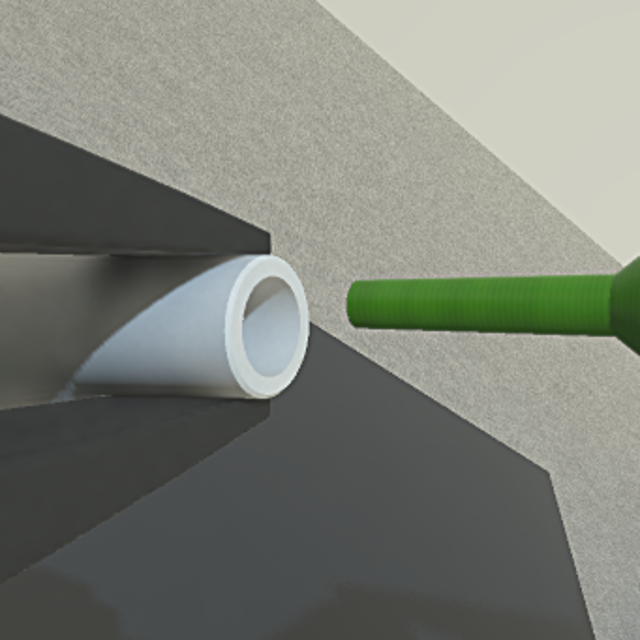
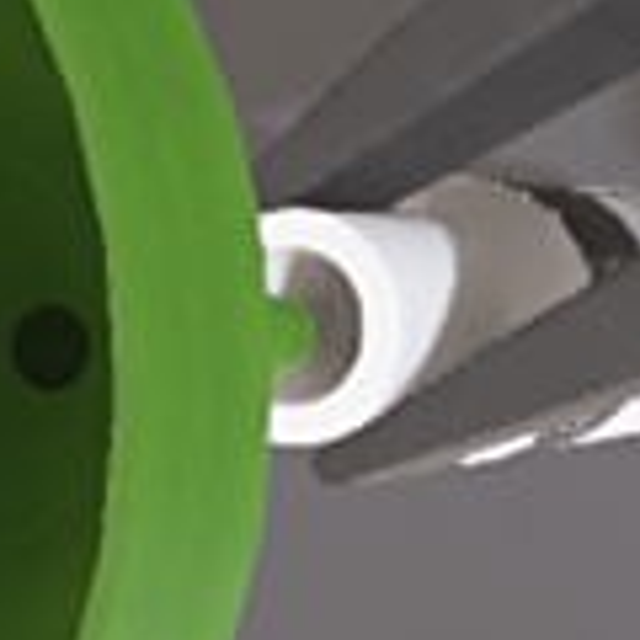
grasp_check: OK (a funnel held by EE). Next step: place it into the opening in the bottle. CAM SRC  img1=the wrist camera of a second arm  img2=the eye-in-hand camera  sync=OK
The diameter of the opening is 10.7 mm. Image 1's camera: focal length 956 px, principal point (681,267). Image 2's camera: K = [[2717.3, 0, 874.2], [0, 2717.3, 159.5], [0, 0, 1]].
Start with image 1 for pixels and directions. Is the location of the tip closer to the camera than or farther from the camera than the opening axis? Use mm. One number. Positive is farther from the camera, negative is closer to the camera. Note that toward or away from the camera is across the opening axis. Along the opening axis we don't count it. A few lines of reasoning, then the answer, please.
Image 1: tip at (358,304), opening at (272,326)
Image 2: tip at (277,334), opening at (289,326)
Let g be the gap along the axis, d the offset away from image 1's camera, and s the offset downward in image 1
s ≈ -2.4 mm
In image 1 it looks 7.8 mm out along the axis: 0.85 g + 0.53 d + 0.01 s = 7.8
In image 2 it looks 0.7 mm out along the axis: 0.43 g + 0.82 d + 0.37 s = 0.7
Solving: g = 11.9 mm, d = -4.3 mm
Answer: -4.3
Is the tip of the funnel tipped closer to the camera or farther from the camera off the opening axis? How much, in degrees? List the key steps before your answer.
If it were straight, the funnel would be seen about 63° from end-on
It's seen about 63° from end-on
Its rear end leans 63 - 63 = 0°
Answer: 0°
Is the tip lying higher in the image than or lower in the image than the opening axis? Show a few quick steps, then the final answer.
Tip at (358,304), opening at (272,326)
Gap along the axis ≈ 11.7 mm
Pushed straight in, it lands at (250,303)
Its miss has a component of 22.8 px up in the image
Scale that way ≈ 9.64 px/mm
Offset = 22.8 / 9.64 = 2.4 mm
Answer: higher
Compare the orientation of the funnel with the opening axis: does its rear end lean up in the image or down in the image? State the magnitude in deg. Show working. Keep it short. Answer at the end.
Tip at (358,304)
20 mm back along its center line: (552,305)
If it were straight, that would be at (552,305)
The difference has a component of 0.0 px up in the image
At about 10.33 px/mm, that's 0.0 / 10.33 = 0.0 mm
Its rear end leans asin(0.0 / 20) = 0° that way
Answer: 0°
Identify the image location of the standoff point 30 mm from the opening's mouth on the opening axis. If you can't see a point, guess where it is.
(547,329)
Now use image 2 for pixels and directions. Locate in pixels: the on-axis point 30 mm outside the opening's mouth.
(48,338)
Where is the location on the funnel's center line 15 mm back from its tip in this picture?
(157,341)
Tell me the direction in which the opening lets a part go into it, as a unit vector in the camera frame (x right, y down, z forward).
[0.23, 0.04, 0.97]
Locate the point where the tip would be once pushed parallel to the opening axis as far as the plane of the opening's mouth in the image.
(357,330)
